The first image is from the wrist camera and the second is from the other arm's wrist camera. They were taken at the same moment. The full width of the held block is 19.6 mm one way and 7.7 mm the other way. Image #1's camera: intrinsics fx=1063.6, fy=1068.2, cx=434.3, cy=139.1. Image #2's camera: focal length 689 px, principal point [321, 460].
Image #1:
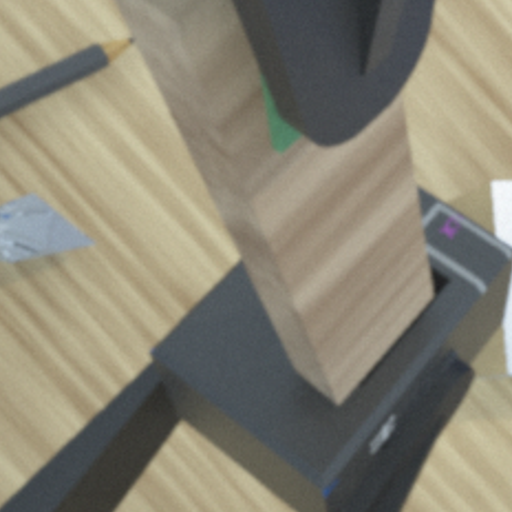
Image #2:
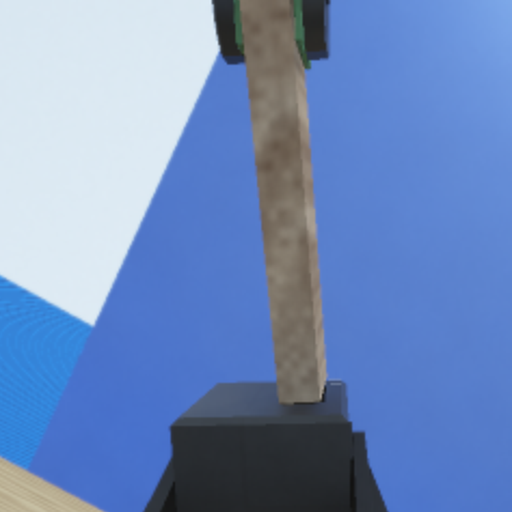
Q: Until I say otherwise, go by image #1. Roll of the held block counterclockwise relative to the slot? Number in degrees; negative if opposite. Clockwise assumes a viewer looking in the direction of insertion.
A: -3
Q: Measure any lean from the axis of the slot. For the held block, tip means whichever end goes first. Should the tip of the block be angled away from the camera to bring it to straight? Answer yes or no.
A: no
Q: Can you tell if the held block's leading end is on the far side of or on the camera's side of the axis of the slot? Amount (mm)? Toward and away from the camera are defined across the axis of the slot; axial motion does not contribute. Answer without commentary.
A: camera's side, 3 mm
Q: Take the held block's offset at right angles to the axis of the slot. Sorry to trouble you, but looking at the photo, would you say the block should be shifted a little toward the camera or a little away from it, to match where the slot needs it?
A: away
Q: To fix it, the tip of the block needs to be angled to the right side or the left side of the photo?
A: It needs to be angled to the left side.
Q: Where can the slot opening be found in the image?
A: [384, 315]
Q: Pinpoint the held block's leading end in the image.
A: [366, 334]
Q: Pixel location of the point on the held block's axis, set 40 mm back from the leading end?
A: [321, 187]
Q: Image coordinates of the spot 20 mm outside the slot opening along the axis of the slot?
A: [382, 243]
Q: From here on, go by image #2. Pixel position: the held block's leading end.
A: [304, 391]
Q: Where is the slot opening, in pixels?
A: [305, 394]
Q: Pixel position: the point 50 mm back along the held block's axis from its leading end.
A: [281, 112]
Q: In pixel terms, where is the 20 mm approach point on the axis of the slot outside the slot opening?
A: [301, 294]
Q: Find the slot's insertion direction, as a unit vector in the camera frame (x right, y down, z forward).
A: [0.03, 0.97, 0.26]
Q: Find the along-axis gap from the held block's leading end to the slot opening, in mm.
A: 1 mm
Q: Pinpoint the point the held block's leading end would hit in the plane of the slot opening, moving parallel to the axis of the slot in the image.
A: [304, 397]
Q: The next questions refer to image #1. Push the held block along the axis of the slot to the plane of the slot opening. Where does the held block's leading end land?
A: [366, 337]
